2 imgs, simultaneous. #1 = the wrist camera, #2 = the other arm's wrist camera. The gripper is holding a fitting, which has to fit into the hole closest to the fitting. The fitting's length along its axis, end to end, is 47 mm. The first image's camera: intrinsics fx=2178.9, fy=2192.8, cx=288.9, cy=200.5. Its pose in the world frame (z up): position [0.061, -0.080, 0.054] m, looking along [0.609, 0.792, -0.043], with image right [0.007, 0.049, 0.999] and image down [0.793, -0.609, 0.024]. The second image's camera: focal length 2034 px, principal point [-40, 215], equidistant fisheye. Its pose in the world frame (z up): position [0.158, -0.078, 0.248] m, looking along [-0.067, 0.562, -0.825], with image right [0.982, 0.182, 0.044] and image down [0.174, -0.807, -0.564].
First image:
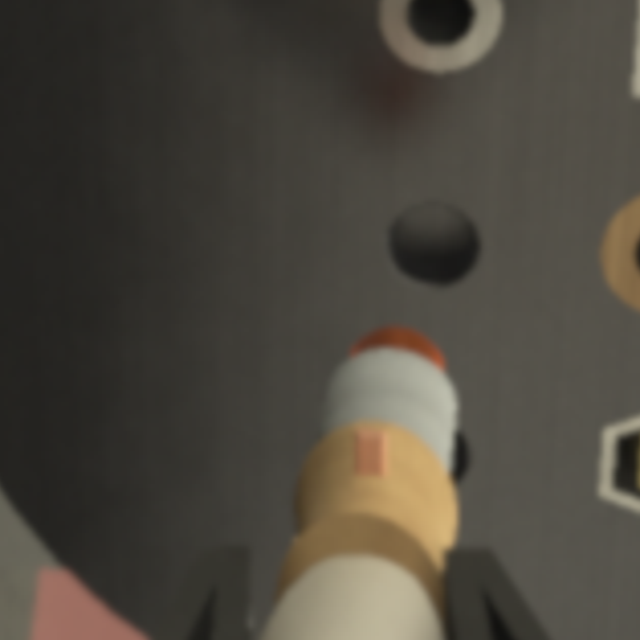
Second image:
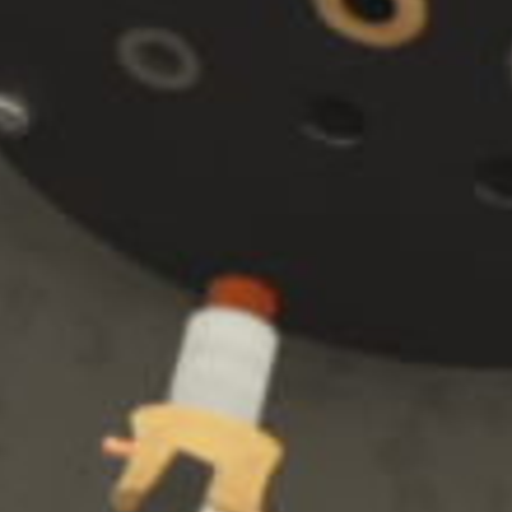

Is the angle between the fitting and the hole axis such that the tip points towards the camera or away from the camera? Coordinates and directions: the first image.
Towards
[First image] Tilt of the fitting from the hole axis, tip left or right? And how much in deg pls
Right, 5°
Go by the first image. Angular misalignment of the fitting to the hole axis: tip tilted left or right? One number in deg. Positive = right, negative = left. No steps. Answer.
+5
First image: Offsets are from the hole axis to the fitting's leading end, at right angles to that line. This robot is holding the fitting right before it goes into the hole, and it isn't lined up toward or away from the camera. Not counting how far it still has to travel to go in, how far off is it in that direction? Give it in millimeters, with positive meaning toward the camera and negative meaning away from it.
+3 mm
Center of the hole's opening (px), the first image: [432, 246]
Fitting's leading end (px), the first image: [396, 363]
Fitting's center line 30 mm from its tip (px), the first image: [358, 625]
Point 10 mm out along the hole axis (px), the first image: [433, 299]
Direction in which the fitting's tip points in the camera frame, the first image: [0.13, -0.53, 0.84]
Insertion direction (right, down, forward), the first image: [0.05, -0.43, 0.90]
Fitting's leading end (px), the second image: [242, 294]
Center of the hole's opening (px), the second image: [332, 119]
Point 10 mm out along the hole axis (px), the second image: [309, 181]
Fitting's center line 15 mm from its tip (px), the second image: [213, 409]
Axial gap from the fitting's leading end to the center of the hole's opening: 26 mm
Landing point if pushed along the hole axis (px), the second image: [306, 127]
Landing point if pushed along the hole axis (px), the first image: [398, 218]
